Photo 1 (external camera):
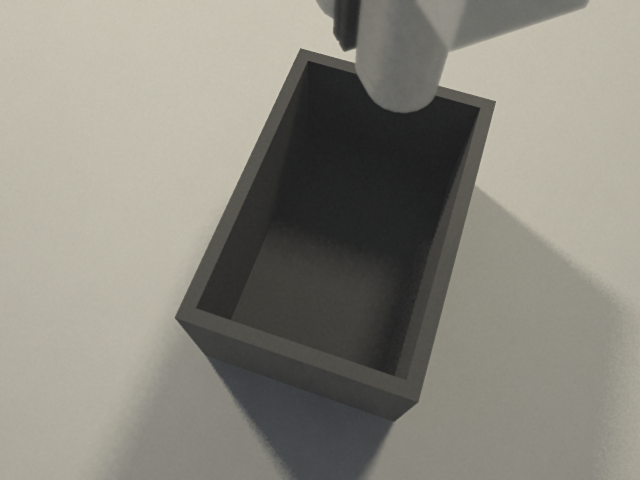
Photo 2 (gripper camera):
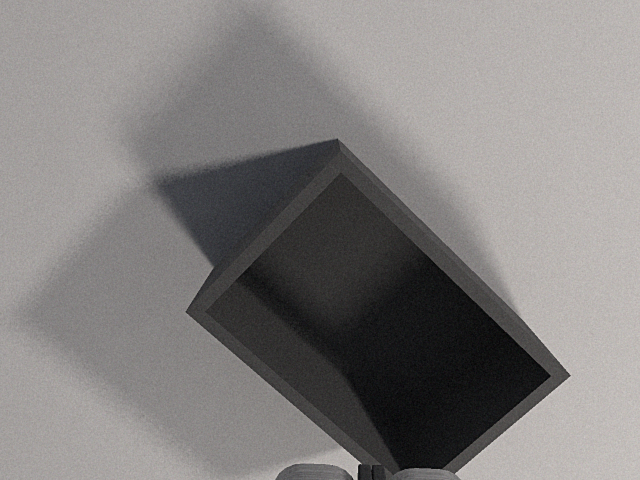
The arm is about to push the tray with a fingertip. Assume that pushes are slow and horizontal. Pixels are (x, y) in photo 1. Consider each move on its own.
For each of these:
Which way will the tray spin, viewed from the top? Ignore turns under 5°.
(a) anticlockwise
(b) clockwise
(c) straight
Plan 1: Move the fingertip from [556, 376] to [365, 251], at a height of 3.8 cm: b
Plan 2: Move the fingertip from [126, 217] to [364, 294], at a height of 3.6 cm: a
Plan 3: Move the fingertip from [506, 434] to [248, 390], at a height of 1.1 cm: b
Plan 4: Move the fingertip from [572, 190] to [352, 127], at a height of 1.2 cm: a
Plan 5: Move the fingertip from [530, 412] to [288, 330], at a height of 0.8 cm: b
